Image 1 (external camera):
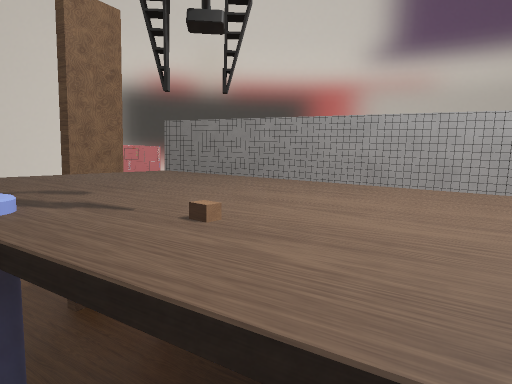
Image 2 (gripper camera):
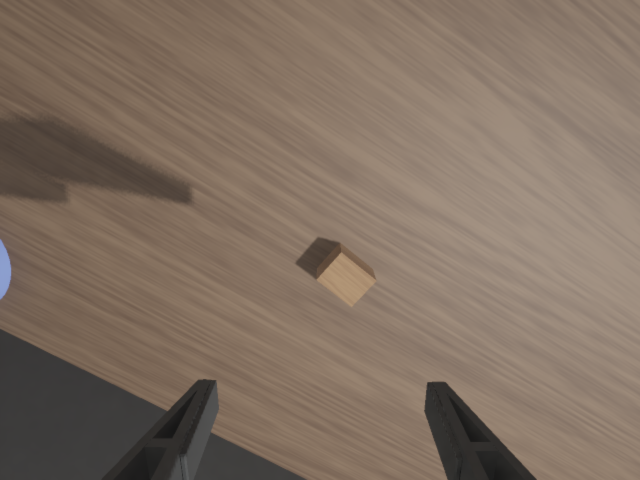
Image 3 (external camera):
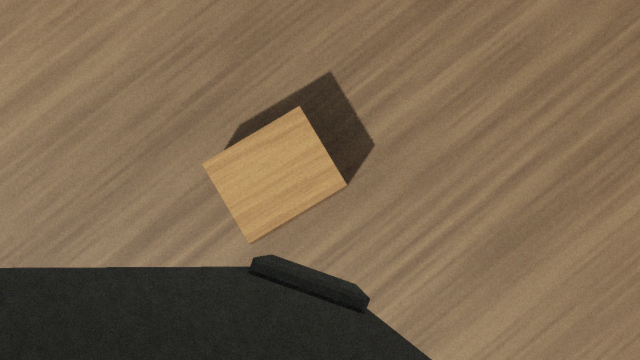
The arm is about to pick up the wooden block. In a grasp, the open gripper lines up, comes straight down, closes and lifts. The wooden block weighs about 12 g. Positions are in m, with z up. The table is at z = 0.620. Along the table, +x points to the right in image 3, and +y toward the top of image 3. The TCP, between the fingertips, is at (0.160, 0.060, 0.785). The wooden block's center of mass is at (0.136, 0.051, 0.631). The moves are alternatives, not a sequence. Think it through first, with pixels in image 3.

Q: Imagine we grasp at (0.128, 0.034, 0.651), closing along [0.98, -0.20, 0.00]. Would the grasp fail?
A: Open fingertips: (121, 206) and (367, 257)
Their height above the table: 0.031 m
Way in: clear.
Between the pads: nothing. They close 0.009 m short of it.
Answer: Yes.

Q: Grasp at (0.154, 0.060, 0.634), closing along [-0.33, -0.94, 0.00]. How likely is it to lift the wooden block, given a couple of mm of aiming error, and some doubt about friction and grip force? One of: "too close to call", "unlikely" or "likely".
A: Open fingertips: (297, 255) and (374, 35)
Their height above the table: 0.014 m
Way in: clear.
The fingers overlap it by 0.008 m from their tips.
They meet a corner or a slope.
That's too steep for friction to hold.
Answer: unlikely

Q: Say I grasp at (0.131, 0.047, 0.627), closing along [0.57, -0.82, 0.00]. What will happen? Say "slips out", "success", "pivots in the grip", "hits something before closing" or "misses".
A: Open fingertips: (195, 96) and (324, 284)
Their height above the table: 0.007 m
Way in: clear.
The fingers overlap it by 0.015 m from their tips.
Width at the pads: 0.026 m
Once gripped, the pads press on it head-on.
Weight: about 12 g
Center of mass: (276, 177), 0.006 m horizontally from the middle of where it's gripped
The pads can hold that.
Answer: success

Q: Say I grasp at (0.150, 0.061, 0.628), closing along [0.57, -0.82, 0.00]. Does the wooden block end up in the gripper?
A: Open fingertips: (256, 50) and (386, 238)
Their height above the table: 0.008 m
Way in: clear.
The fingers overlap it by 0.015 m from their tips.
Width at the pads: 0.026 m
Once gripped, the pads press on it head-on.
Weight: about 12 g
Center of mass: (276, 177), 0.015 m horizontally from the middle of where it's gripped
The pads can hold that.
Answer: Yes.

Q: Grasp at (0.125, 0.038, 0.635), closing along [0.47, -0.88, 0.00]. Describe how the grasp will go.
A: Open fingertips: (183, 114) and (292, 322)
Their height above the table: 0.015 m
Way in: clear.
The fingers overlap it by 0.008 m from their tips.
Width at the pads: 0.026 m
Once gripped, the pads press on it head-on.
Weight: about 12 g
Center of mass: (276, 177), 0.014 m horizontally from the middle of where it's gripped
The pads can hold that.
Answer: It's held firmly, and lifts cleanly.
